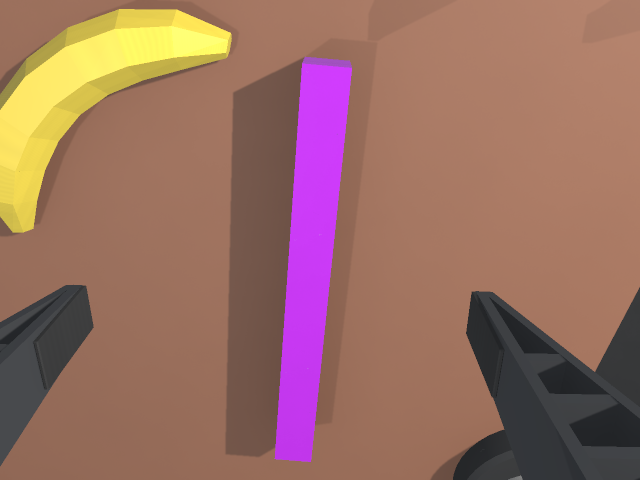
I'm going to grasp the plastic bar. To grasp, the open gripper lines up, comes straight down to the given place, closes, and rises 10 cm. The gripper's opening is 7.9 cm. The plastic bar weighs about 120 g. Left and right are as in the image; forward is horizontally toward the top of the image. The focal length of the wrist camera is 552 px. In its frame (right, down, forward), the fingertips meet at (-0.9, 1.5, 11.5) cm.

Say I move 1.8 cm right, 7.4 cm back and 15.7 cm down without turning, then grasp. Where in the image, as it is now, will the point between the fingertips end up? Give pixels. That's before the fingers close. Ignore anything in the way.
(343, 278)

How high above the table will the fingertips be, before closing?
1.3 cm

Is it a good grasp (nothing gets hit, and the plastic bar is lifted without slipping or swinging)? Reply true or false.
true

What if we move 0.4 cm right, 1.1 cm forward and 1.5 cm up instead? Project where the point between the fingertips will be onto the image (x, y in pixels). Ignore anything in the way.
(293, 298)

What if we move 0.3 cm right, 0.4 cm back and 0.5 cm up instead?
(290, 341)
